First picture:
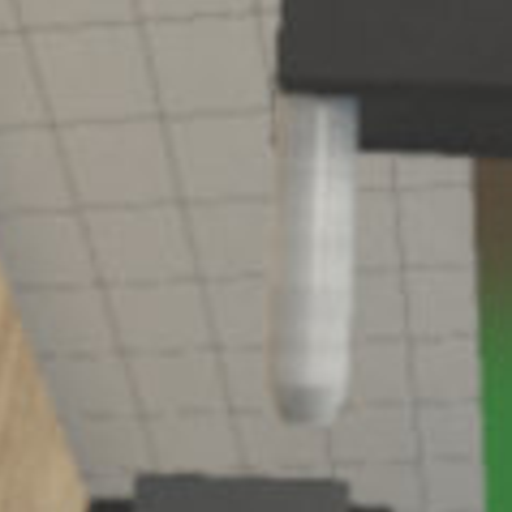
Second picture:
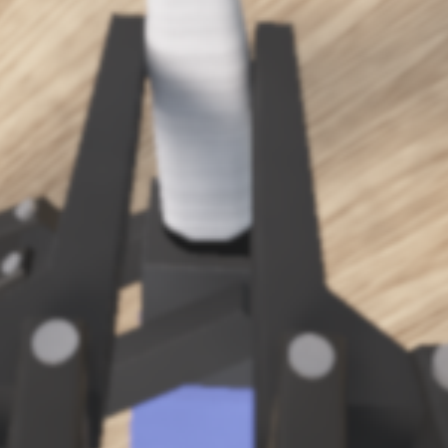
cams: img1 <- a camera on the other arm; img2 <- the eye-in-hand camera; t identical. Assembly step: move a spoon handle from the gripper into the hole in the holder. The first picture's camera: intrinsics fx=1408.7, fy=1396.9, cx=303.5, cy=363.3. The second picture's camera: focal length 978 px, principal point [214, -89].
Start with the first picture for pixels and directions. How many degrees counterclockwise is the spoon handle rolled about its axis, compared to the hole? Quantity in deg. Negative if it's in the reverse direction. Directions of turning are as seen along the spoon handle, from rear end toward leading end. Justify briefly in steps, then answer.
Across its leading end, its midline runs from [280, 420] to [327, 422]
Matched to the hole, that would run from [280, 420] to [327, 422]
So it's rolled about 0°
=> 0
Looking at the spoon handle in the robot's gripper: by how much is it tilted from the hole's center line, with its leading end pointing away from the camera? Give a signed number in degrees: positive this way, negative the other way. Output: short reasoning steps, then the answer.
If it were straight, the spoon handle would be seen about 92° from end-on
It's seen about 86° from end-on
Its rear end leans 92 - 86 = 6° toward the camera, so its leading end points away from the camera
=> 6
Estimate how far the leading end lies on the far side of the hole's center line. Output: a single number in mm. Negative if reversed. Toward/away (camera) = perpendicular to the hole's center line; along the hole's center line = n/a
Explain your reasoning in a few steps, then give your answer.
The first picture: leading end at [303, 421], hole at [242, 476]
The second picture: leading end at [211, 227], hole at [223, 222]
Let g be the gap along the axis, d the offset away from the first picture's camera, and s the offset to the right in the first picture
s ≈ 6.2 mm
In the first picture it looks 5.9 mm out along the axis: 1.0 g + 0.01 d = 5.9
In the second picture it looks -2.1 mm across the axis (right is positive): 1.0 d + 0.03 s = -2.1
Solving: g = 5.9 mm, d = -2.3 mm
=> -2.3
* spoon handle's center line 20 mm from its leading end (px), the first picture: [310, 229]
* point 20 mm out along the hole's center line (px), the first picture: [249, 288]
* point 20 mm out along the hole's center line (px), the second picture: [230, 145]
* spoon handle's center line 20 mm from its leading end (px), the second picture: [205, 146]
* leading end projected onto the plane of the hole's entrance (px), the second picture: [209, 249]
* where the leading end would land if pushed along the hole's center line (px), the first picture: [301, 478]
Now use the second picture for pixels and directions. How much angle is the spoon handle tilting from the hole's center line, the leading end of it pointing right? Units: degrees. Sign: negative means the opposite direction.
6
